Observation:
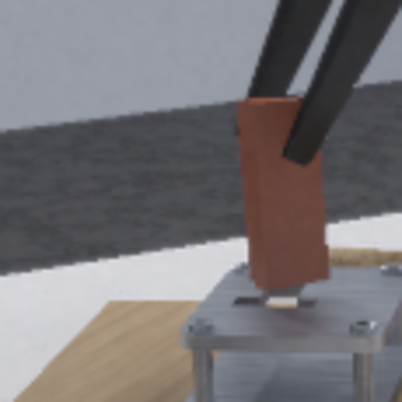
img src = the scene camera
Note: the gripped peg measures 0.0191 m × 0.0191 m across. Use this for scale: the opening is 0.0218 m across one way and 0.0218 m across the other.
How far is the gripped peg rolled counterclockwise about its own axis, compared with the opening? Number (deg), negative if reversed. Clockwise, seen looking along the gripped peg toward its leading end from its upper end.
42
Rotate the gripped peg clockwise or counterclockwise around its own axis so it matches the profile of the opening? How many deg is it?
Clockwise, 42 degrees
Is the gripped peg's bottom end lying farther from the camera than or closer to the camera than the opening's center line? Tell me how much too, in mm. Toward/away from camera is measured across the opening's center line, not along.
Unclear from this view: probably between 4 mm closer and 11 mm farther. A closer look or another angle would help.
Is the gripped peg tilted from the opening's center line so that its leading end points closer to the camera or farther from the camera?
Closer
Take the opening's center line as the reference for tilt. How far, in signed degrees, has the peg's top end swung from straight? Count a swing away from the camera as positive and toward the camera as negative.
+7°
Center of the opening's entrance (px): (279, 295)
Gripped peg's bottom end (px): (280, 282)
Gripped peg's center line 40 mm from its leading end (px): (269, 130)
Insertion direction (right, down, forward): [0.03, 0.99, 0.16]
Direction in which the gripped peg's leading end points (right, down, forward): [0.07, 1.00, 0.04]
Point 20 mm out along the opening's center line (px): (276, 221)
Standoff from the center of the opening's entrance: 3 mm
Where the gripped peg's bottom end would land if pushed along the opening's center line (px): (280, 293)
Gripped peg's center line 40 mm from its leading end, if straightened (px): (274, 133)
